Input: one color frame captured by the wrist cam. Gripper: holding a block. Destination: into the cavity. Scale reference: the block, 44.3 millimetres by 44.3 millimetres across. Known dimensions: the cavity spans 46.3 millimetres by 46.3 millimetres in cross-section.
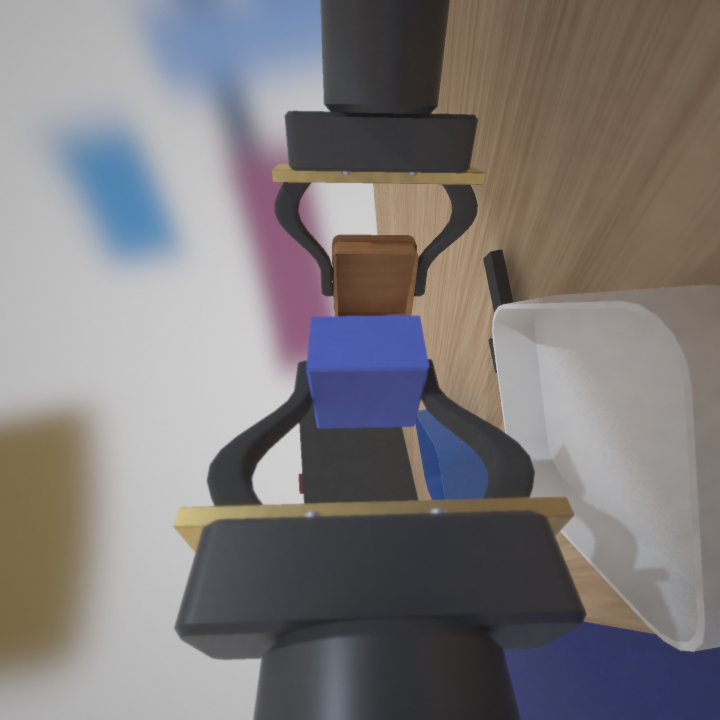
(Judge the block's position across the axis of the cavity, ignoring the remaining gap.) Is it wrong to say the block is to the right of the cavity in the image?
Yes
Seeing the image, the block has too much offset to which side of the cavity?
The left
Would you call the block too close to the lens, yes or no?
Yes
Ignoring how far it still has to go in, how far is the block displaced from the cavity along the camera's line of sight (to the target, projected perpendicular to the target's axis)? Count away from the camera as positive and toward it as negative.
-6 mm
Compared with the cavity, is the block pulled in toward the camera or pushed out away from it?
Pulled in
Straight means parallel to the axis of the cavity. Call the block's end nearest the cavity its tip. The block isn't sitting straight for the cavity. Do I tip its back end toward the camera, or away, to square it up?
Toward
